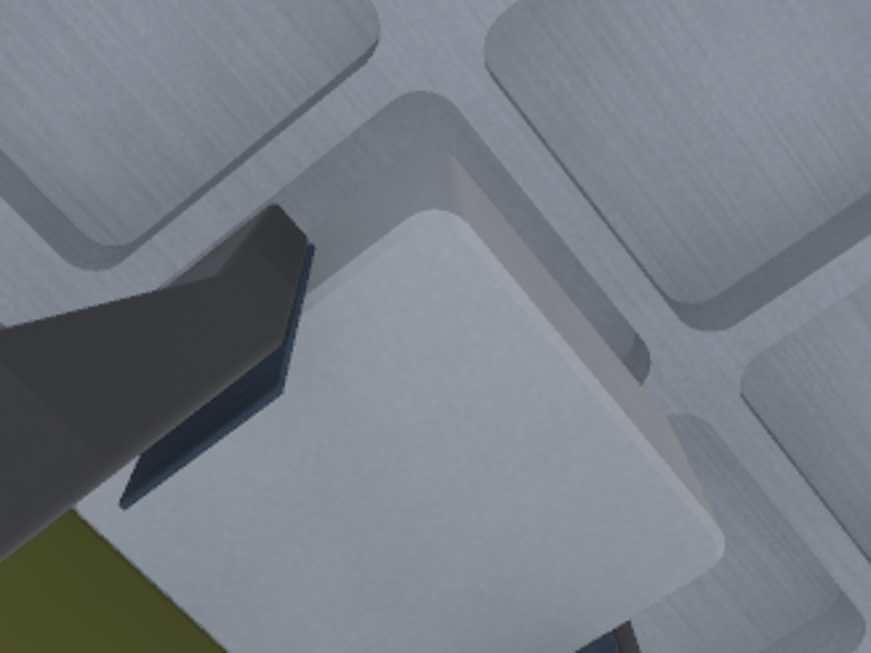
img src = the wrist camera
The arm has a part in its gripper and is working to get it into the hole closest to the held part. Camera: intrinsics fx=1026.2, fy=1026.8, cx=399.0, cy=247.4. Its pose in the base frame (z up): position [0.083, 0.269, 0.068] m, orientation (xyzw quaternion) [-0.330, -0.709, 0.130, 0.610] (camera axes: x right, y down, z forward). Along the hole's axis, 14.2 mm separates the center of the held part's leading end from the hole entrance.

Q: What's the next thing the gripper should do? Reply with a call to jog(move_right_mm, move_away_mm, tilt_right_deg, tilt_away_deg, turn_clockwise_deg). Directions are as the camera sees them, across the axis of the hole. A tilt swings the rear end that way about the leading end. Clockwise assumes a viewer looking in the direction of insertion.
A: jog(-0.4, -0.5, 0, 0, 0)
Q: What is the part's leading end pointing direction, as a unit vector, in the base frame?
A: [-1.00, -0.06, 0.00]
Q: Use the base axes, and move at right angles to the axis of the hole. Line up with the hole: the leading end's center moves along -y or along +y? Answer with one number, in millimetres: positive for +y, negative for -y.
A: -0.6
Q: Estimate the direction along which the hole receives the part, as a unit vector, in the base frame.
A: [-1.00, -0.06, 0.00]
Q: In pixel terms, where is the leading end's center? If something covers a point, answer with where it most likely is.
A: [399, 408]
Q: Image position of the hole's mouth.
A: [396, 344]
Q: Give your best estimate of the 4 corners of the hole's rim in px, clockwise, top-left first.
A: [120, 317], [428, 71], [667, 370], [369, 570]
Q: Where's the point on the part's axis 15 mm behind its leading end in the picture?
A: [399, 492]
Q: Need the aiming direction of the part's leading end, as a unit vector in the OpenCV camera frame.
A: [0.00, -0.35, 0.94]
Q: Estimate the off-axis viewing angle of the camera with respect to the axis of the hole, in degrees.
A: 26
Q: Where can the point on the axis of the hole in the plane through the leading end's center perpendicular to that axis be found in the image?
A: [395, 404]
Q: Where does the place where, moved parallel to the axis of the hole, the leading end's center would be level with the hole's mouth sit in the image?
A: [399, 348]
